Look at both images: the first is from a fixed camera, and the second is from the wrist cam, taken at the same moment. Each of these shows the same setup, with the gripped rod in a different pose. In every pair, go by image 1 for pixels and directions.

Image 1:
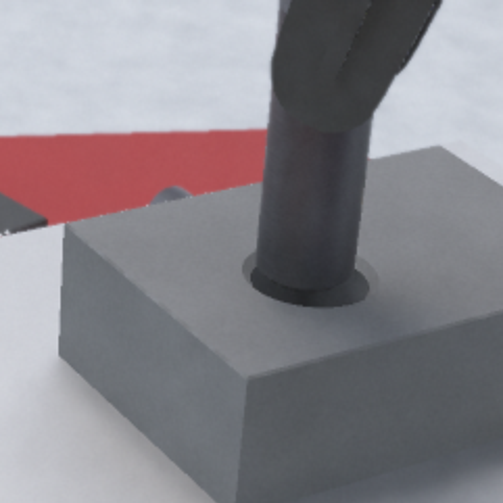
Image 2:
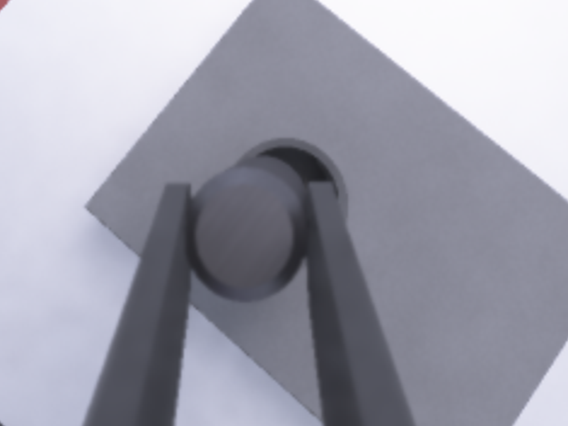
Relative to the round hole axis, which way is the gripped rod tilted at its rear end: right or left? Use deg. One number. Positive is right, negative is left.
0
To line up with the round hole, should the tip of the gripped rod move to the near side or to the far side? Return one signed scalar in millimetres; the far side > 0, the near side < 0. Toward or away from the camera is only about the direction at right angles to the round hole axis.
4.2
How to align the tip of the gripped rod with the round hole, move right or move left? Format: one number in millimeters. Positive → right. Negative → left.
1.2

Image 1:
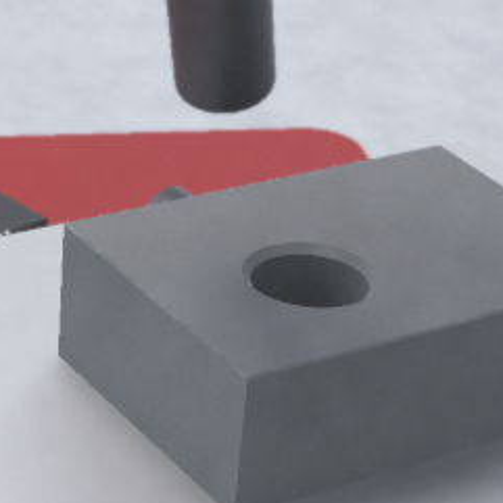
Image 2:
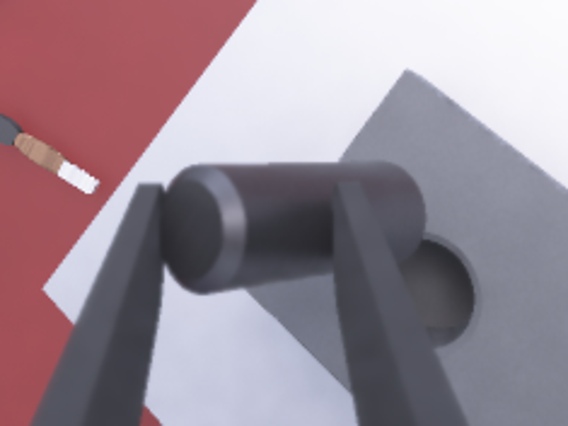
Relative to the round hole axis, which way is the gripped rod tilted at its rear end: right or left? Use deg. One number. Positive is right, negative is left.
-6
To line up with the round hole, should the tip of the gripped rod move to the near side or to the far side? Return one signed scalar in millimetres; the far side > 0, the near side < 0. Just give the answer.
-3.8
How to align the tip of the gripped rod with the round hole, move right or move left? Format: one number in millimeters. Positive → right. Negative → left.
17.0

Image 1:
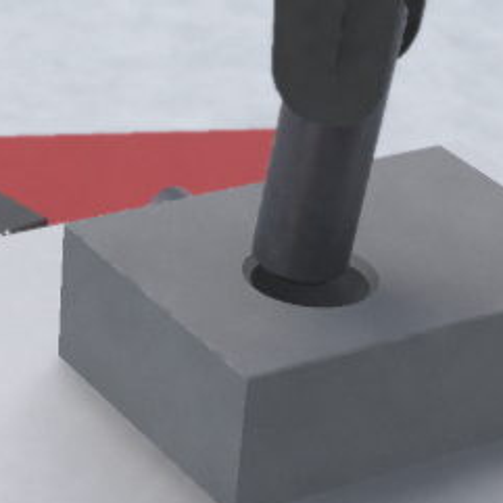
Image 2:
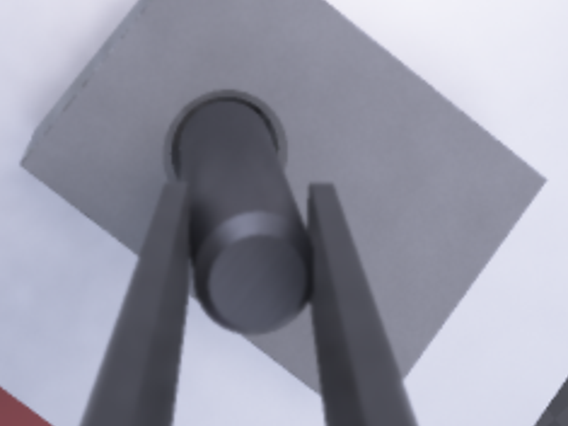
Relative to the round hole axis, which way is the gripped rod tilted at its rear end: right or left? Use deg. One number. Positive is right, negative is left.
5
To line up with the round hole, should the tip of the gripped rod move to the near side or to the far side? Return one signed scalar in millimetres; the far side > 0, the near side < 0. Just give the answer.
-0.1
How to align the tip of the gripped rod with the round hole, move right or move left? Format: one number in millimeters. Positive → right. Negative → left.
2.3

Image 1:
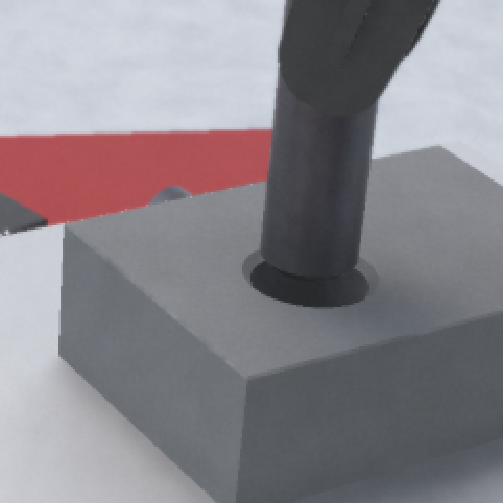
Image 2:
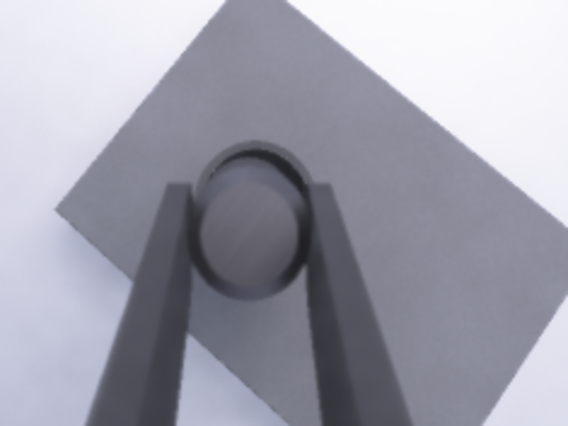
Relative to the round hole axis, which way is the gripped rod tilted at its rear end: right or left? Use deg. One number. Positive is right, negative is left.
0
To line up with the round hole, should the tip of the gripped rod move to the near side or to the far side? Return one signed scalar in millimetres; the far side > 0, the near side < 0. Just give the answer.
1.3
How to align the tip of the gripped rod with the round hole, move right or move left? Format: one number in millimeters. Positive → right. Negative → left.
0.7

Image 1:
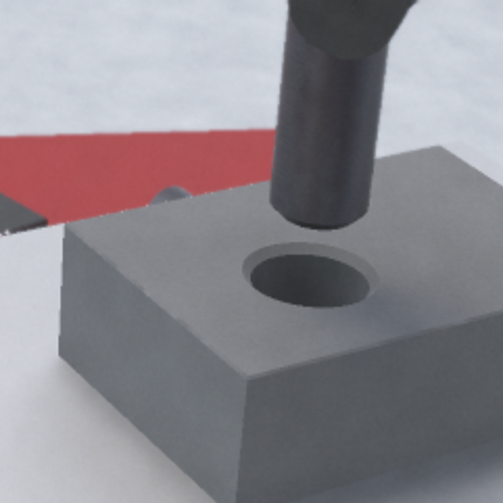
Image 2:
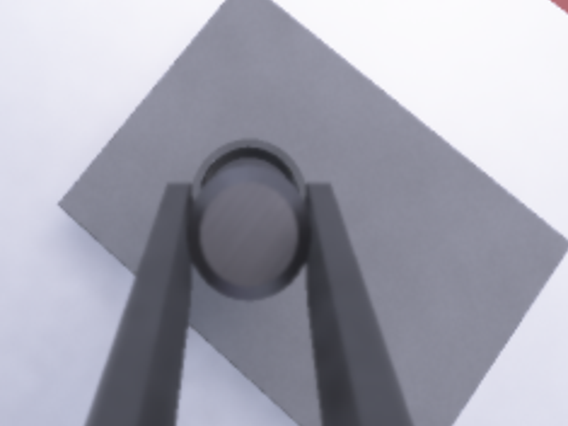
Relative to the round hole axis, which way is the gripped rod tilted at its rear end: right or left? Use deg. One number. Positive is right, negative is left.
0
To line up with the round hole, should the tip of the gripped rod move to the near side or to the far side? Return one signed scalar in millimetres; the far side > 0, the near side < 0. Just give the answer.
0.0
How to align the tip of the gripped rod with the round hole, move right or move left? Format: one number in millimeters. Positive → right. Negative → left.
0.0
